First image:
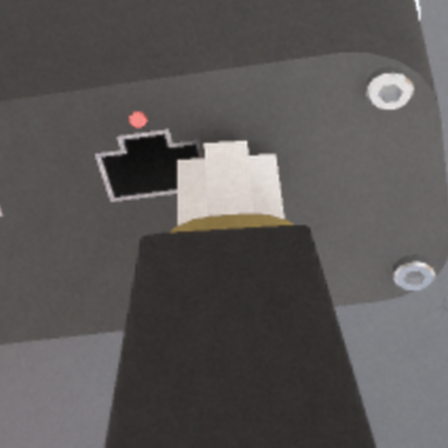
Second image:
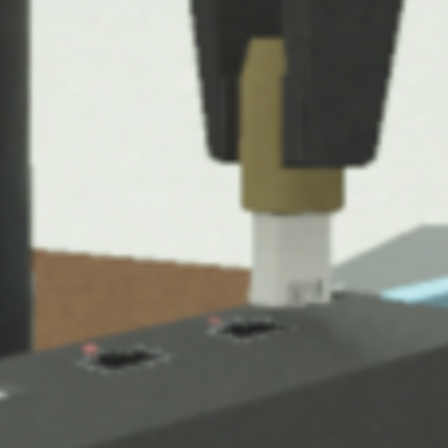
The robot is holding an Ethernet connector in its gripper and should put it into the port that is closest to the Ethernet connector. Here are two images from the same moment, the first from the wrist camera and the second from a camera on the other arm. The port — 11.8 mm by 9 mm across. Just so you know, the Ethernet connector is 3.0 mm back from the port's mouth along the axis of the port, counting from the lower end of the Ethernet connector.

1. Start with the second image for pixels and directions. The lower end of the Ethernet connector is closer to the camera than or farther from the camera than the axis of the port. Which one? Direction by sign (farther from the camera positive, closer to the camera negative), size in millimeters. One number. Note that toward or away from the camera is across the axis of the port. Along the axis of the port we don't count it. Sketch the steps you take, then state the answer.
The second image: leading end at [290, 303], port at [251, 329]
The first image: leading end at [227, 177], port at [154, 171]
Let g be the gap along the axis, d the offset away from the second image's camera, and s the offset to the right in the second image
s ≈ 6.3 mm
In the second image it looks 4.5 mm out along the axis: 0.97 g + 0.23 d = 4.5
In the first image it looks -0.1 mm out along the axis: 0.66 g - 0.65 d + 0.37 s = -0.1
Solving: g = 3.0 mm, d = 6.8 mm
Final answer: 6.8
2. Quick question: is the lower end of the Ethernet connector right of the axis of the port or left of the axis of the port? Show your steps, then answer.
Leading end at [290, 303], port at [251, 329]
Gap along the axis ≈ 3.0 mm
Pushed straight in, it lands at [290, 320]
Its miss has a component of 38.5 px right
Scale that way ≈ 6.16 px/mm
Offset = 38.5 / 6.16 = 6.2 mm
Final answer: Right
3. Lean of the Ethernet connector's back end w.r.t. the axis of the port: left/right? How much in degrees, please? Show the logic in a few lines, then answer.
Leading end at [290, 303]
20 mm back along its center line: [293, 180]
If it were straight, that would be at [291, 181]
The difference has a component of 1.4 px right
At about 6.2 px/mm, that's 1.4 / 6.2 = 0.2 mm
Its back end leans asin(0.2 / 20) = 1° that way, so its leading end points left
Final answer: Right, 1 degree
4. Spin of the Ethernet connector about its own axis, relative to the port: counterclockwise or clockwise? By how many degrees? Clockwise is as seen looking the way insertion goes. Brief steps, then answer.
Across its leading end, its midline runs from [262, 305] to [317, 300]
Matched to the port, that would run from [266, 306] to [313, 300]
So it's rolled about 8° clockwise
Final answer: Clockwise, 8 degrees
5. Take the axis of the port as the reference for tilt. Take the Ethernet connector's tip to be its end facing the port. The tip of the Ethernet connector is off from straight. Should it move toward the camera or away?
away
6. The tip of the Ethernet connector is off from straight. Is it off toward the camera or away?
toward
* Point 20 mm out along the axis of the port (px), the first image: [141, 292]
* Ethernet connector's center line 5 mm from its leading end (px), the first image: [229, 204]
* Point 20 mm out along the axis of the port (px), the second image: [252, 206]
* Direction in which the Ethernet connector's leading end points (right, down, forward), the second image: [-0.01, 0.99, 0.16]
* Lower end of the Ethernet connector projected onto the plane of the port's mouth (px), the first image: [228, 161]
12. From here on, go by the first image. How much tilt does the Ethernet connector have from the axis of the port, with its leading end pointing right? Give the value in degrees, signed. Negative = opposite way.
-3
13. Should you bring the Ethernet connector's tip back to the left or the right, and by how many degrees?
The right, 3°
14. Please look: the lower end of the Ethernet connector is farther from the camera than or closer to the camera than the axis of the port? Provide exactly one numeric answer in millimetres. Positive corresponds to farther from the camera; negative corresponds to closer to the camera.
-2.3
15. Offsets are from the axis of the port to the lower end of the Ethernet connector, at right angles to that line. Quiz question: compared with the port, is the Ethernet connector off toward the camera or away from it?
Toward it
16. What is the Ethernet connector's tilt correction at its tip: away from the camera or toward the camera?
The tip needs 4° toward the camera.
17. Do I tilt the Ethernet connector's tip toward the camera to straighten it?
Yes.
